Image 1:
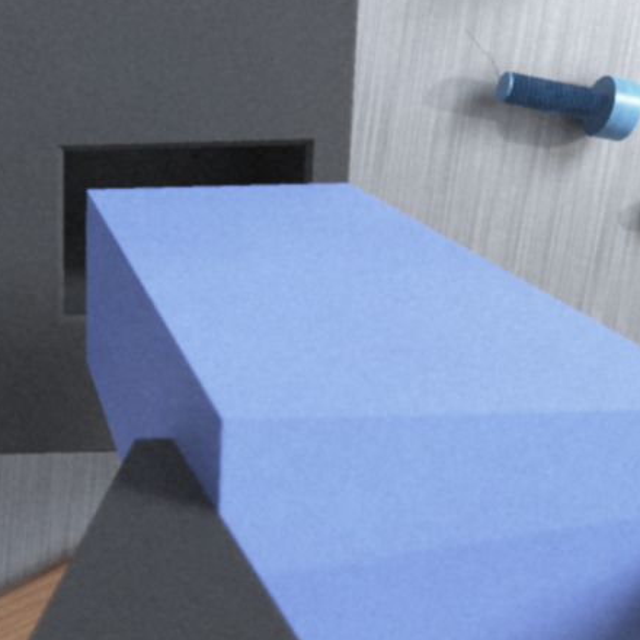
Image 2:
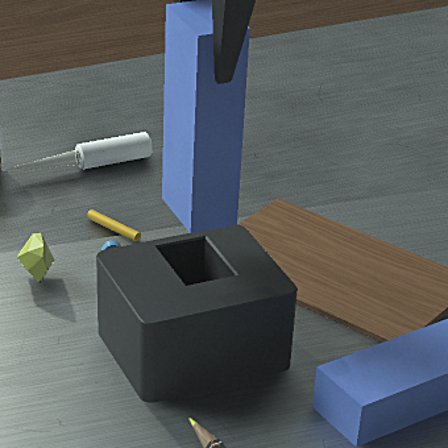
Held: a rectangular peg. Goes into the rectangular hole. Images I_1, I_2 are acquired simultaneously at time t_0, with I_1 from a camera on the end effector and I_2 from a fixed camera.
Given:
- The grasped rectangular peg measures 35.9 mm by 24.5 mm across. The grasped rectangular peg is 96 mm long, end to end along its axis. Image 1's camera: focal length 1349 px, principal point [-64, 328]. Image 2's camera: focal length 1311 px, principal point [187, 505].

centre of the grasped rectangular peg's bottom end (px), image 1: [215, 273]
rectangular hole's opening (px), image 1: [183, 232]
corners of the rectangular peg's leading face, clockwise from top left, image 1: [86, 189], [349, 183], [339, 354], [86, 360]
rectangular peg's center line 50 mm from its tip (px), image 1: [306, 381]
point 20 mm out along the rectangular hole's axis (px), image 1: [207, 258]
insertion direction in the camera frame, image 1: [0.01, -0.26, 0.97]
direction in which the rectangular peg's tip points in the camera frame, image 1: [0.01, -0.26, 0.96]
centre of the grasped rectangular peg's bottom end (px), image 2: [199, 211]
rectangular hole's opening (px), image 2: [196, 260]
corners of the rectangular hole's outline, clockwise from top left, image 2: [157, 246], [205, 236], [236, 274], [186, 284]
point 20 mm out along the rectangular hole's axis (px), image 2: [197, 224]
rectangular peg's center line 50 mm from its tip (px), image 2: [203, 114]
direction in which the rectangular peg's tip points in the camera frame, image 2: [-0.03, 0.74, 0.67]
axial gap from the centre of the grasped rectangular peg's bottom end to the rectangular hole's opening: 27.5 mm
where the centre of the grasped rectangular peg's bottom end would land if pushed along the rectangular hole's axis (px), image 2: [197, 260]
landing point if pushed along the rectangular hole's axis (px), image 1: [181, 235]

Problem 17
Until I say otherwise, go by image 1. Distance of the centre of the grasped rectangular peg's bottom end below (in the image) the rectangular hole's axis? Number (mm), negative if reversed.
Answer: 0.5

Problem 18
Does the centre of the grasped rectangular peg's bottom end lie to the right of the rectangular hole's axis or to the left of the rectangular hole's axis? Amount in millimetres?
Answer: left, 0.3 mm

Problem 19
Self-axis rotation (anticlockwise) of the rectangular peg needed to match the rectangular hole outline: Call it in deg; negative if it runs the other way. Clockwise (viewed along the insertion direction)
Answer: 0

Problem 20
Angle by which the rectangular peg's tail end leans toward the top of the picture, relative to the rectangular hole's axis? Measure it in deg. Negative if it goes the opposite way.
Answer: 0

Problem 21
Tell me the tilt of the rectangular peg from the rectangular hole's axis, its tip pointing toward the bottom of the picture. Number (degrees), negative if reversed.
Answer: 0

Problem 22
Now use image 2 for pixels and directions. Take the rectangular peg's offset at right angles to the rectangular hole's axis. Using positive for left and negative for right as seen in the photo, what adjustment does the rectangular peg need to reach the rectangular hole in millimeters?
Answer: +0.6 mm

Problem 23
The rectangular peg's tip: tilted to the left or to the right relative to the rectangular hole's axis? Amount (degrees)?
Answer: 0 degrees
